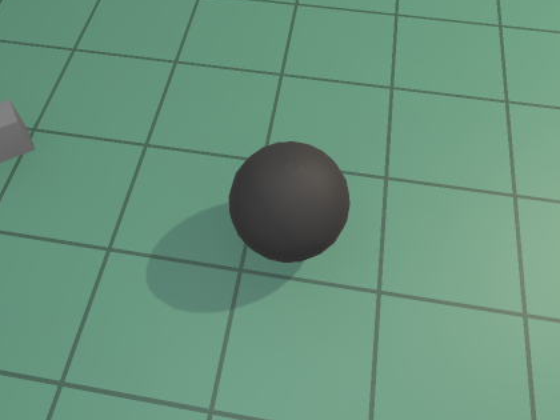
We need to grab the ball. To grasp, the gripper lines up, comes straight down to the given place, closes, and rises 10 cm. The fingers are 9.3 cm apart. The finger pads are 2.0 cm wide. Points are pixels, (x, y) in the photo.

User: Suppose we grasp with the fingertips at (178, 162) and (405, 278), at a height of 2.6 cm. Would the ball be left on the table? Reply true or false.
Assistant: false
